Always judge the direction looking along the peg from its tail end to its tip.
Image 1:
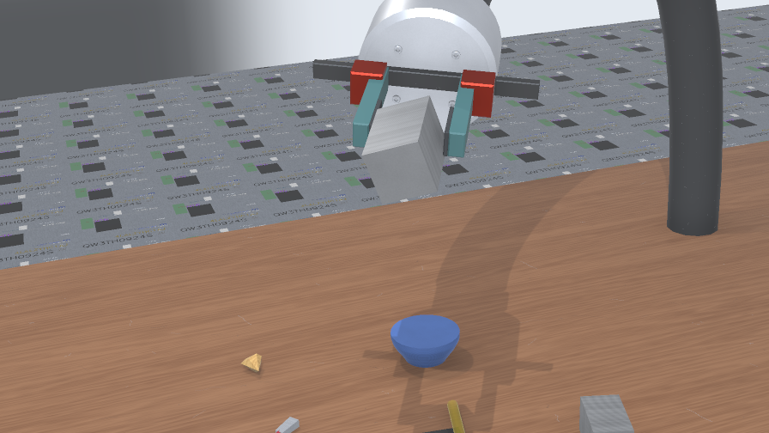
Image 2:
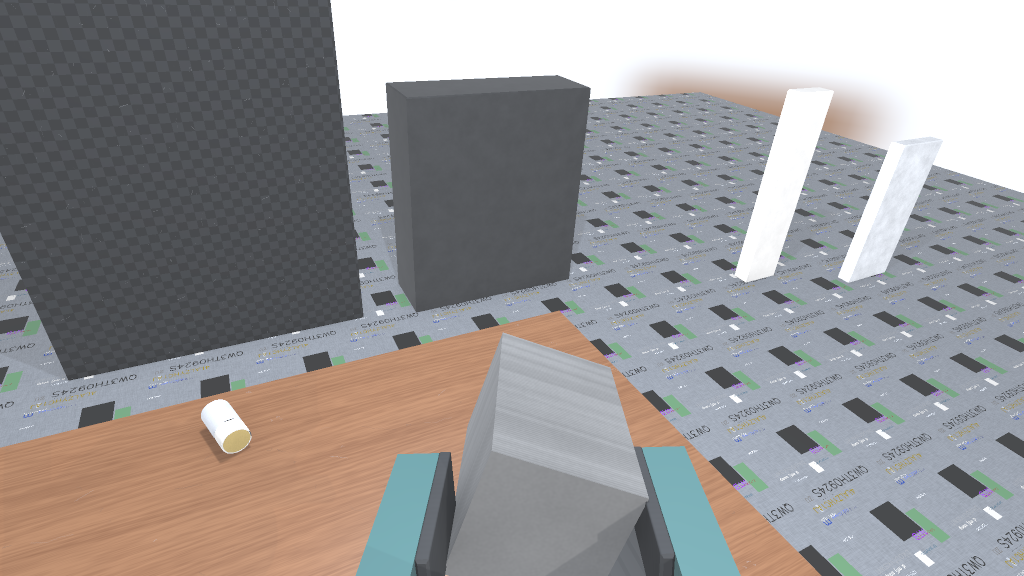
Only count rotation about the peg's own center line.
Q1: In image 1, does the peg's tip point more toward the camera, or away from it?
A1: Toward
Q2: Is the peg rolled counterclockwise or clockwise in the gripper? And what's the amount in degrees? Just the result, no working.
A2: 22.0° clockwise
